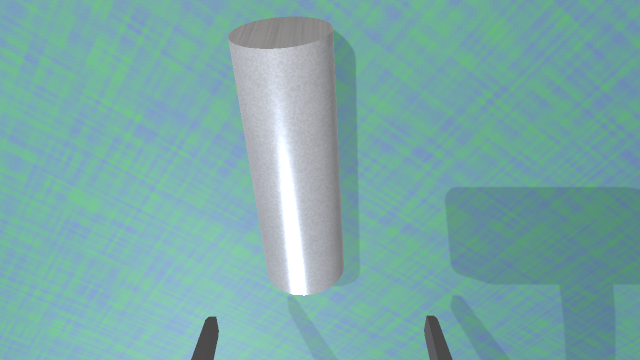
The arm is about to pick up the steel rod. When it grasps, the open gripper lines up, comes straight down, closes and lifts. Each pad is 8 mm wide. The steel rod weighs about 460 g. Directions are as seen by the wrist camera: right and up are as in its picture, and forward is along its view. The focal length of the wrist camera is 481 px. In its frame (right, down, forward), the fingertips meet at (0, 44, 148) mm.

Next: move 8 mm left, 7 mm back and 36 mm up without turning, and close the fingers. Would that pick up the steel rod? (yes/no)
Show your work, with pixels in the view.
Open fingertips: (186, 209) and (404, 208)
Their height above the table: 35 mm
Way in: clear.
Between the pads: nothing. They close 6 mm short of it.
Answer: no
